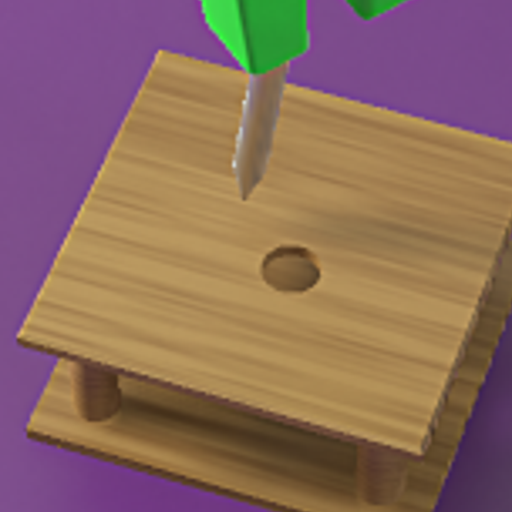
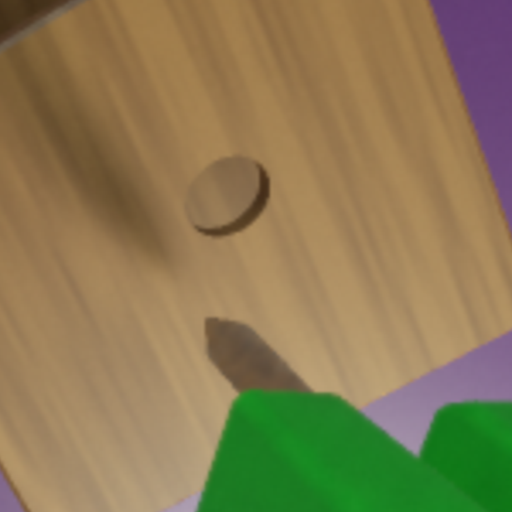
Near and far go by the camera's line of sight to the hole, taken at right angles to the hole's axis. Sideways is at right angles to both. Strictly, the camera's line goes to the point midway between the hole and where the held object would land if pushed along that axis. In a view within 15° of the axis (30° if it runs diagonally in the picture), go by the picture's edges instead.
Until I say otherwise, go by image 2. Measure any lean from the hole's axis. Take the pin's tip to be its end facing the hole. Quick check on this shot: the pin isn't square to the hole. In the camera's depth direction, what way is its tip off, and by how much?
Away from the camera, 7°
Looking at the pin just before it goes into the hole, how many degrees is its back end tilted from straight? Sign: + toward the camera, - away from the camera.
+7°
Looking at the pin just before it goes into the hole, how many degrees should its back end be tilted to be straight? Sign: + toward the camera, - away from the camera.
-7°
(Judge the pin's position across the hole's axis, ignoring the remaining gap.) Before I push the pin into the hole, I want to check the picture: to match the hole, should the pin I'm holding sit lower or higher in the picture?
higher
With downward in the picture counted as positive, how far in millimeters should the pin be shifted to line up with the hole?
-7 mm
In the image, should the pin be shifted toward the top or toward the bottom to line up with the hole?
Toward the top
